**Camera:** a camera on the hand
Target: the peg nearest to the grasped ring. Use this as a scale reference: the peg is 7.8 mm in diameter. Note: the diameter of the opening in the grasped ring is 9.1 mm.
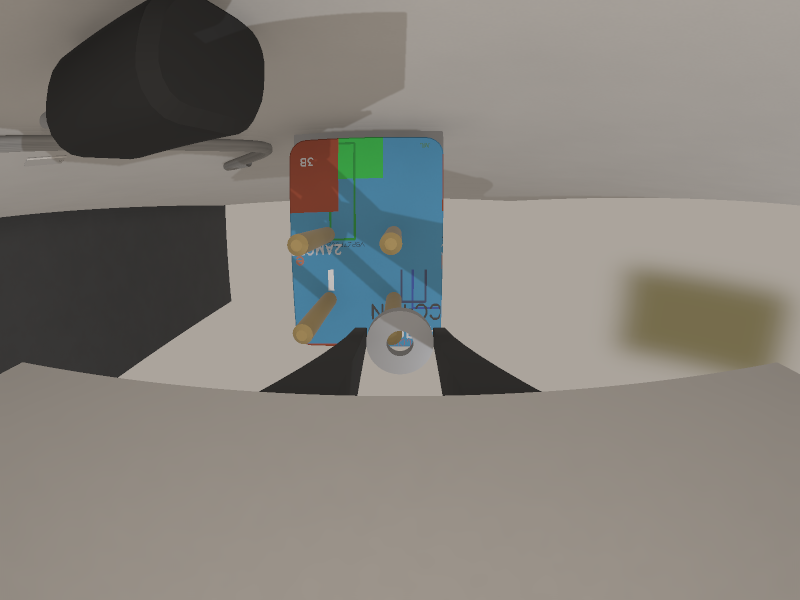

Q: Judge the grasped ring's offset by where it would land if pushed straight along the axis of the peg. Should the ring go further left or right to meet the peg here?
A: left
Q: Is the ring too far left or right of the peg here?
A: right
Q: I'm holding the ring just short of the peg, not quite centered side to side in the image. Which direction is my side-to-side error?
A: Rightward.
